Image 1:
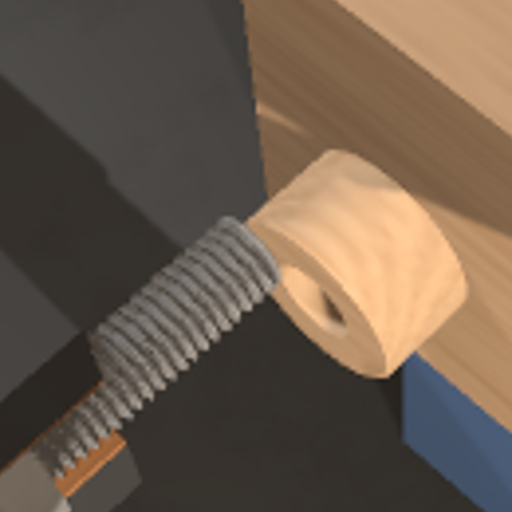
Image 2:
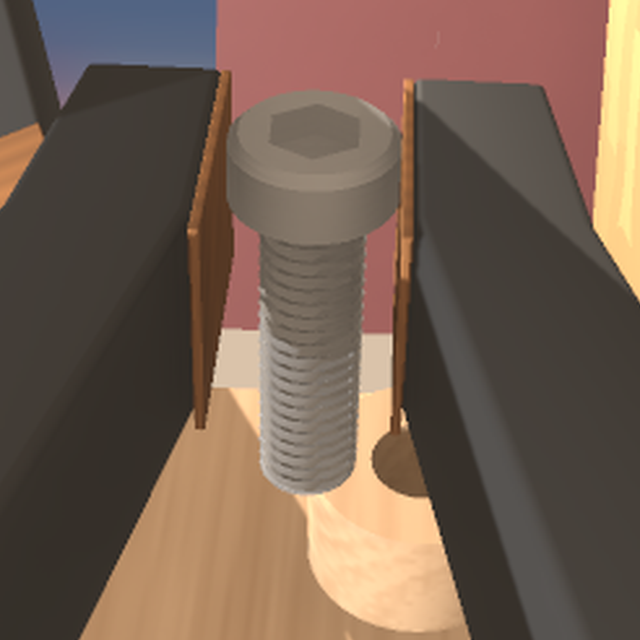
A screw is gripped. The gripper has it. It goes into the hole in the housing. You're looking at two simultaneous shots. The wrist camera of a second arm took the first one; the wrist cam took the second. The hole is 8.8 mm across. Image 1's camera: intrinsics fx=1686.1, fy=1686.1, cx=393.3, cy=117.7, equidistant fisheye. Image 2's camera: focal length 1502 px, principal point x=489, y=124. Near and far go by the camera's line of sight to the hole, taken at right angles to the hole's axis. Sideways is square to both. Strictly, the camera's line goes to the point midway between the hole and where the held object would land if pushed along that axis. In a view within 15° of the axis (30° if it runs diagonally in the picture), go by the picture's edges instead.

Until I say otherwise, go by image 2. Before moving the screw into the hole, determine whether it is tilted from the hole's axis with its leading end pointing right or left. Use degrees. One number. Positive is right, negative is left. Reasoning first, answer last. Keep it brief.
Leading end at x=308, y=462
30 mm back along its center line: x=314, y=158
If it were straight, that would be at x=314, y=158
The difference has a component of 0.0 px right
At about 14.2 px/mm, that's 0.0 / 14.2 = 0.0 mm
Its tail end leans asin(0.0 / 30) = 0° that way
Answer: 0

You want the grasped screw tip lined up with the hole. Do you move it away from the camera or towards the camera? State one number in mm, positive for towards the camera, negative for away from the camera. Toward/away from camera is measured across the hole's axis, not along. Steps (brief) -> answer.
Image 2: leading end at x=308, y=462, hole at x=422, y=459
Image 1: leading end at x=253, y=249, hole at x=313, y=301
Let g be the gap along the axis, d the offset away from image 2's camera, and s the offset to the right in image 2
s ≈ -9.5 mm
In image 2 it looks -0.8 mm out along the axis: 0.7 g + 0.71 d + 0.04 s = -0.8
In image 1 it looks 0.8 mm out along the axis: 0.96 g - 0.1 d + 0.27 s = 0.8
Solving: g = 3.1 mm, d = -3.7 mm
Answer: -3.7

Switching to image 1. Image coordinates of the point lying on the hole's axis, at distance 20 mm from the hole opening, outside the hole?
x=154, y=446

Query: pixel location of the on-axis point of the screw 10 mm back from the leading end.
x=169, y=323

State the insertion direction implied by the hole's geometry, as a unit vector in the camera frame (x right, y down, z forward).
[0.69, -0.61, 0.40]

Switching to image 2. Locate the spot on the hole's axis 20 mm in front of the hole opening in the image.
x=437, y=276

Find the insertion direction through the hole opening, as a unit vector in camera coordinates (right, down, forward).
[-0.08, 0.84, 0.54]

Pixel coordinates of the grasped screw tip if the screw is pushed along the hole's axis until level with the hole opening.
x=307, y=489

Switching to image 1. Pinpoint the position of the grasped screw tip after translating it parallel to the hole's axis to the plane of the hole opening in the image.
x=278, y=226
